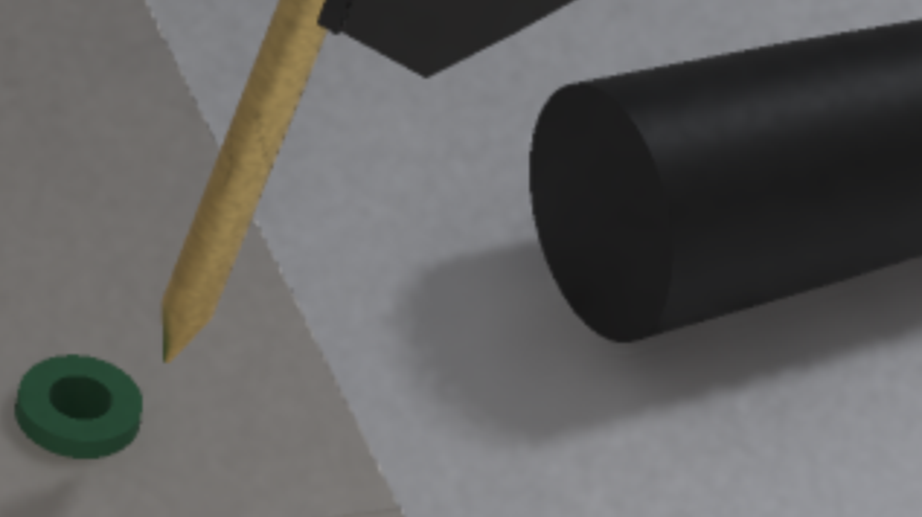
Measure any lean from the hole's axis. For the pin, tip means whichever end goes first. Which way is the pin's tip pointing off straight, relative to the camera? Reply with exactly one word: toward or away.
away

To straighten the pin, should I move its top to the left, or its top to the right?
Top to the left

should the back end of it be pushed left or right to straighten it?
left

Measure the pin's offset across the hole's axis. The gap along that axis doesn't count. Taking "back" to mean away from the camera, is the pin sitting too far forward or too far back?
too far forward

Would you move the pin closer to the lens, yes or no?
No

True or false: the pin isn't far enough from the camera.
True

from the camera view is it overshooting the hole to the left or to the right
to the right
